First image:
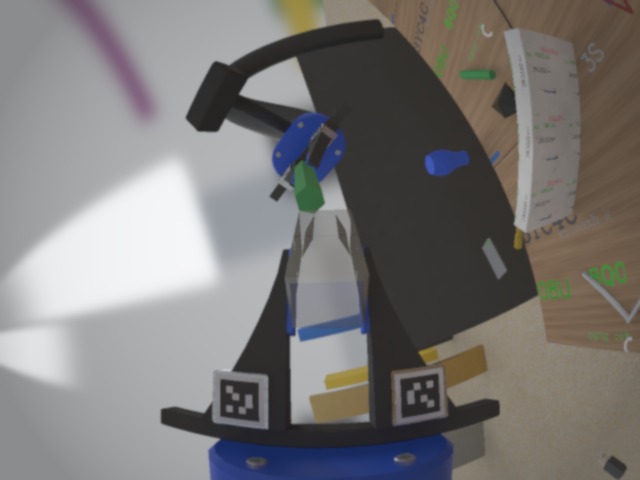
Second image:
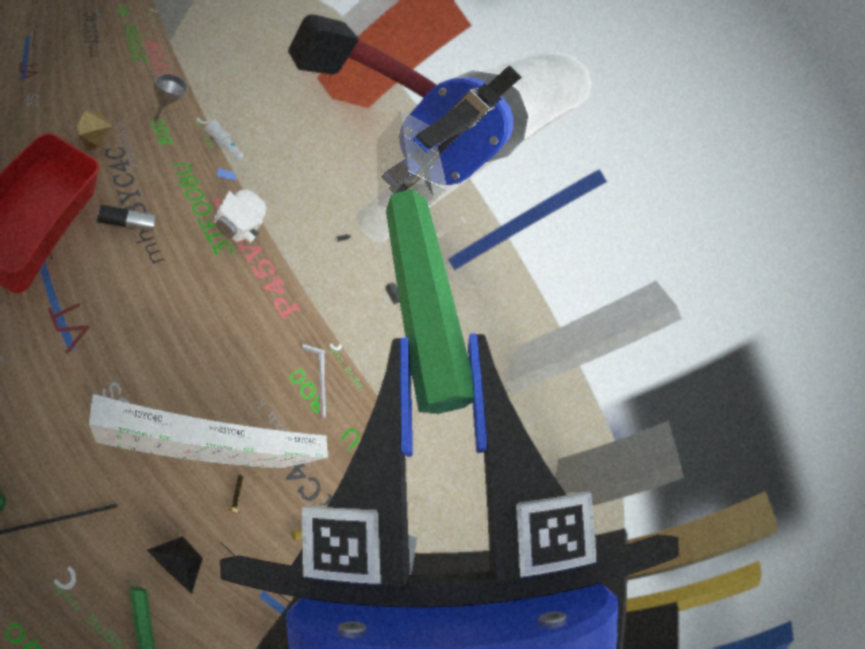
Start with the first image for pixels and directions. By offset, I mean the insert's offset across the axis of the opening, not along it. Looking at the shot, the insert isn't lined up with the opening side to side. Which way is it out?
Left
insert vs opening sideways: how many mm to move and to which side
7.4 mm, right
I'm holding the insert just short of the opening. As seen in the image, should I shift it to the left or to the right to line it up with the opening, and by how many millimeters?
To the right, 7.4 mm
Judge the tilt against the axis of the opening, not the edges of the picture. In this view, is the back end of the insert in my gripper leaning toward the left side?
Yes
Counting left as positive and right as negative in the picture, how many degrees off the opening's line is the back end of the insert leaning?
6°
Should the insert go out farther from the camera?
Yes
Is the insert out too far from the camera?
No
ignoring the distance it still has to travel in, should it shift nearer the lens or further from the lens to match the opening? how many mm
further from the lens, 8.5 mm
